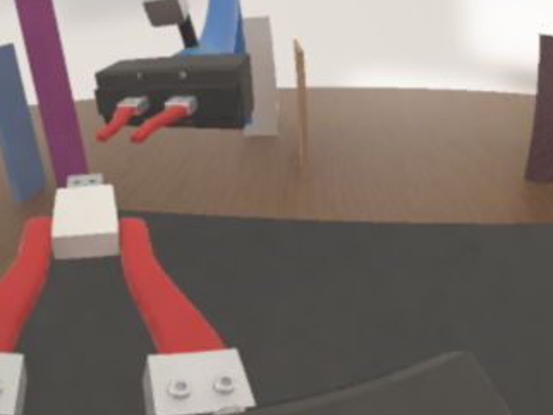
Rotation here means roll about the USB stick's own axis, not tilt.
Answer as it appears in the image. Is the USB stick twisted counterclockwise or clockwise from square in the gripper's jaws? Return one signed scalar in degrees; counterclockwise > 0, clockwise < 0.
+5.9
